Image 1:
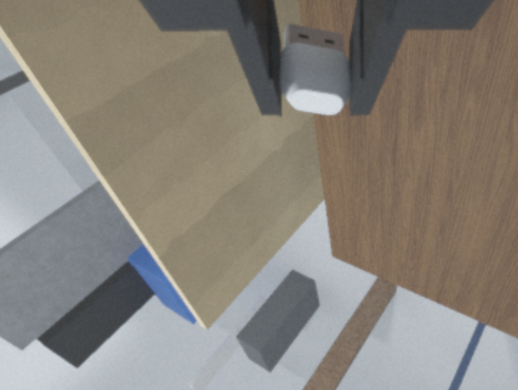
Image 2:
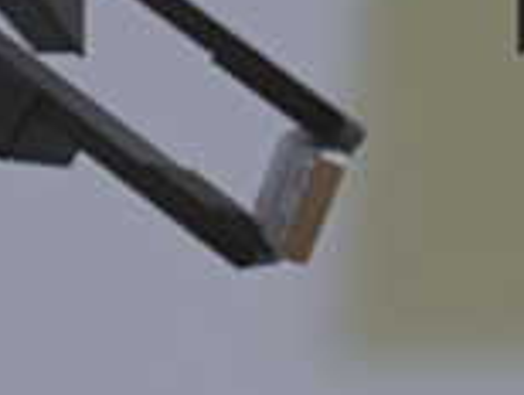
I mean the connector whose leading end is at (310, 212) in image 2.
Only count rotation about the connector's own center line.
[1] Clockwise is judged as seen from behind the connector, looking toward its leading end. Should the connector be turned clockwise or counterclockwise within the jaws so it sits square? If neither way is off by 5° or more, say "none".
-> counterclockwise
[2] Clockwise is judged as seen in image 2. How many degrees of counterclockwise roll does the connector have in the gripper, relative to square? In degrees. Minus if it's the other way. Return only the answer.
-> +13
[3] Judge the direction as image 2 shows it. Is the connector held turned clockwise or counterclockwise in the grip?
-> counterclockwise
